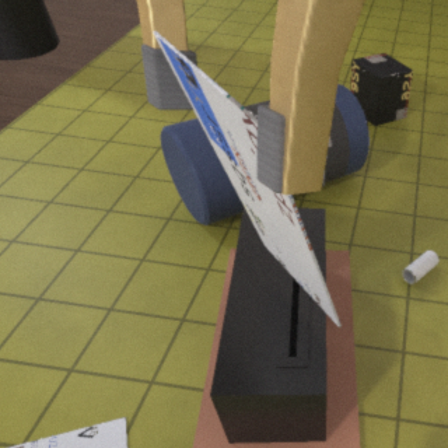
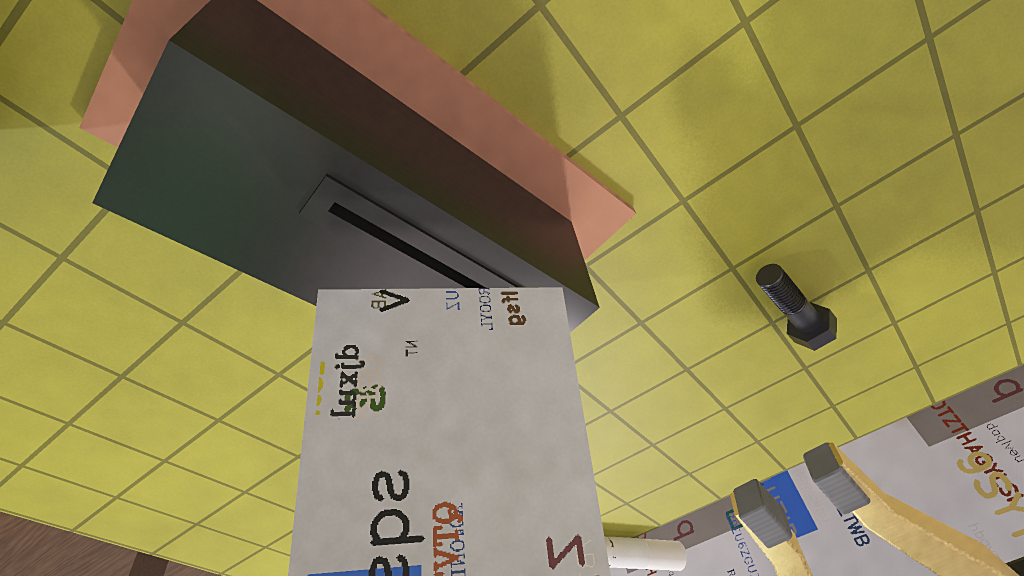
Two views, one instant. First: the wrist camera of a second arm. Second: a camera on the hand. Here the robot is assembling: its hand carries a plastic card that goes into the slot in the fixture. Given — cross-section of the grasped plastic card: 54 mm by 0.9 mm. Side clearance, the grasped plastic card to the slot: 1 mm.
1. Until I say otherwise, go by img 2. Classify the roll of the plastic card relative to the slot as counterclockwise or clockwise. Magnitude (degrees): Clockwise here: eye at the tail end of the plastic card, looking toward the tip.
Counterclockwise, 35°
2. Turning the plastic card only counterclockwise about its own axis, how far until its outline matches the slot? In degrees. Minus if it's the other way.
-35
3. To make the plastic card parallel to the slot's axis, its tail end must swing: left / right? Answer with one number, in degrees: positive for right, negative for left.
-1
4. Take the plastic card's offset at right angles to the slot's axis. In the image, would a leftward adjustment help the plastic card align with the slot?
Yes
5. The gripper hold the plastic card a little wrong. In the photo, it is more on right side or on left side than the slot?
Right side
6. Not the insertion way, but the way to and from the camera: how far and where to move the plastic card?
2.2 mm farther from the camera
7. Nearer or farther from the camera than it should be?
nearer
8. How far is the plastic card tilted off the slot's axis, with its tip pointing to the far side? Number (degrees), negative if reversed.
-16
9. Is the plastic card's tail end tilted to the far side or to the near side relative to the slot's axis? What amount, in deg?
Far side, 16°
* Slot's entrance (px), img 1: (295, 302)
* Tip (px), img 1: (300, 283)
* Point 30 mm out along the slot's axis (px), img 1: (291, 247)
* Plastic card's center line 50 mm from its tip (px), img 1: (257, 191)
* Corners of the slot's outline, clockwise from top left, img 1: (294, 257), (300, 257), (296, 356), (288, 356)
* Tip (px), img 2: (444, 288)
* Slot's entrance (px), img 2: (437, 265)
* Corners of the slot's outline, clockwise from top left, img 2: (334, 201), (527, 311), (520, 317), (327, 211)
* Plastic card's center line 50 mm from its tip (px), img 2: (452, 526)
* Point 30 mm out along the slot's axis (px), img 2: (438, 358)
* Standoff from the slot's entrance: 11.1 mm
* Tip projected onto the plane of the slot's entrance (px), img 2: (443, 258)
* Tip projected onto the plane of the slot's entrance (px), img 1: (301, 302)
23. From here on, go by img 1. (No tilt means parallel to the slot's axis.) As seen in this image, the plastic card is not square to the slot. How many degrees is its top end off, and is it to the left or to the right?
13 degrees, to the left
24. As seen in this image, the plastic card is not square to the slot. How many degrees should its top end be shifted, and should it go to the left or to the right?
13 degrees, to the right
